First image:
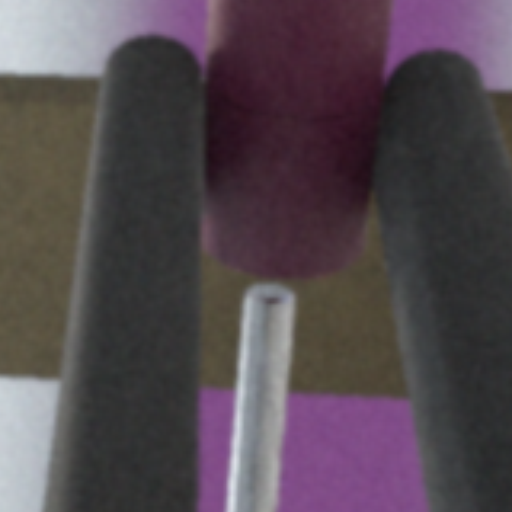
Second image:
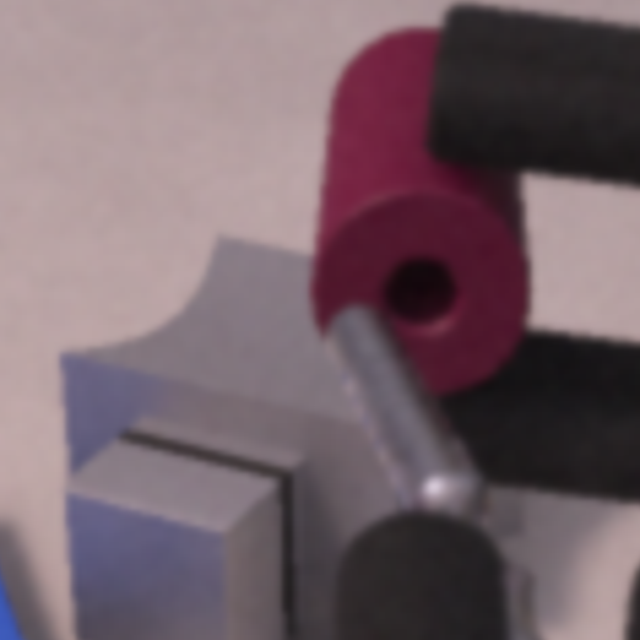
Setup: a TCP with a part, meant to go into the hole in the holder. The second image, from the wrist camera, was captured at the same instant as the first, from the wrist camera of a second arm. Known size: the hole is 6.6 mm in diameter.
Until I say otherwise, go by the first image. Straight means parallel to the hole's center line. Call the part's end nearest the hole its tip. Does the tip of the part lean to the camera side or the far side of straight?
It leans to the far side, by 13.3°.

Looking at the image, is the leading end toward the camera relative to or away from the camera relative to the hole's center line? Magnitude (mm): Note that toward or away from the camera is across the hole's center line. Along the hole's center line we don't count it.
away, 5.5 mm

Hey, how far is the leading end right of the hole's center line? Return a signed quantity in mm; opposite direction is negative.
-0.5

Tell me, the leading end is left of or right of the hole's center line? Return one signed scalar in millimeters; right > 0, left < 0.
-0.5
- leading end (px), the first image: [270, 290]
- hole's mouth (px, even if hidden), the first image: [280, 236]
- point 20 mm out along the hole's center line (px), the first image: [267, 373]
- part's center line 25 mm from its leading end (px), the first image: [255, 473]
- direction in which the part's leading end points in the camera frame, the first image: [0.07, -0.97, -0.21]
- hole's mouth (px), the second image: [421, 295]
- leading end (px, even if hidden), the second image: [358, 335]
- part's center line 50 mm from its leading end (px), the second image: [502, 604]
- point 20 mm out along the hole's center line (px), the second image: [420, 383]
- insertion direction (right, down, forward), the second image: [0.00, -0.47, 0.88]
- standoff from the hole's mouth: 11.3 mm
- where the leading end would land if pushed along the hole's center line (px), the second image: [361, 288]
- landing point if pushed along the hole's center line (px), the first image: [277, 213]
